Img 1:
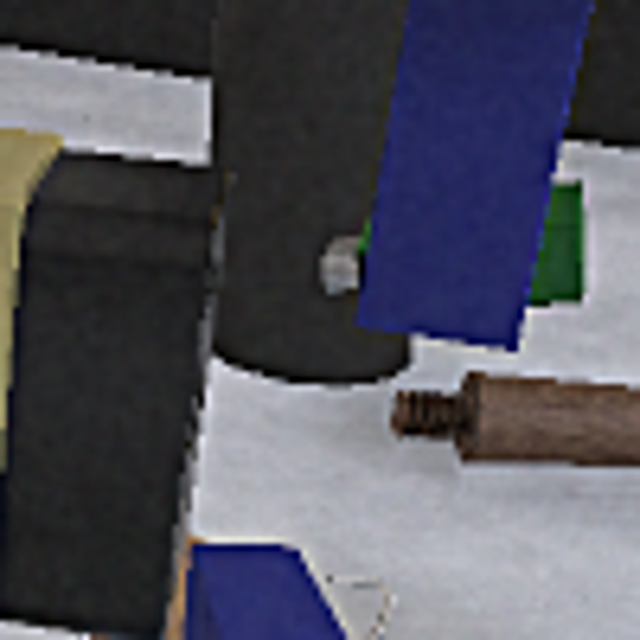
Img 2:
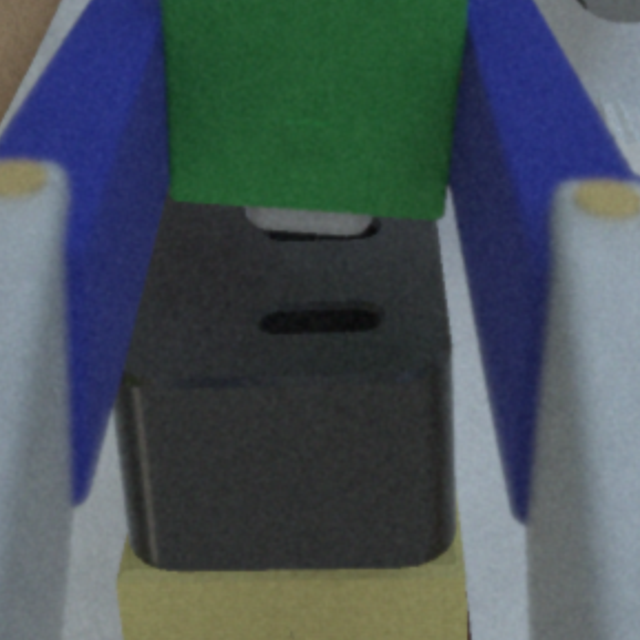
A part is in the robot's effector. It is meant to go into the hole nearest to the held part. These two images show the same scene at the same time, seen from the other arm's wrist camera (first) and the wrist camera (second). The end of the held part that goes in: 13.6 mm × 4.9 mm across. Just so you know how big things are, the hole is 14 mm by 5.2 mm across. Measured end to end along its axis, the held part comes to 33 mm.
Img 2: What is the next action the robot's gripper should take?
Tilt the part's tail end 4.0° left and 14.9° away from the camera, pivoting on its tip. Turn it 3.1° counterclockwise, as seen from its tail end. Shift the part 4.8 mm away from the camera. Then guide it straight in.
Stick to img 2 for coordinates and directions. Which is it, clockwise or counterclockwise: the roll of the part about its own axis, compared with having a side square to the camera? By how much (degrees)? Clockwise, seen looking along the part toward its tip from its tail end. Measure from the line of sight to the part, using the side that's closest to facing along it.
Clockwise, 3.3°
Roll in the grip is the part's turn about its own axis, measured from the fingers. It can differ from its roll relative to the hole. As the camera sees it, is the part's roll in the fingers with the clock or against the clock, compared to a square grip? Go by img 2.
with the clock
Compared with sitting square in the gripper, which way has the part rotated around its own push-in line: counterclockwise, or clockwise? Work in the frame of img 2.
It has rotated clockwise, by 3.3 degrees.
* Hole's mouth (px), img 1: (212, 285)
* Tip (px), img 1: (329, 264)
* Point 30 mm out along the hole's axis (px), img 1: (430, 311)
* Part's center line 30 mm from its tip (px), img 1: (558, 241)
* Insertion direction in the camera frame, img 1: [-0.98, -0.14, 0.16]
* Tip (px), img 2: (308, 217)
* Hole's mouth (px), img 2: (318, 317)
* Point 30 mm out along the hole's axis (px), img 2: (303, 76)
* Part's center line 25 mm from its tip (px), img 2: (314, 28)
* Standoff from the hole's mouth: 15.5 mm
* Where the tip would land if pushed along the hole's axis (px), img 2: (315, 340)
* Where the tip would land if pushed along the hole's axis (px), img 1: (216, 251)
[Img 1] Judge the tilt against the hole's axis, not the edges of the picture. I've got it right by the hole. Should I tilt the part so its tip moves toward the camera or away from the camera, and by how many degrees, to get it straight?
Tip toward the camera, 9.3°
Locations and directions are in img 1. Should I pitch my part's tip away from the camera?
No.
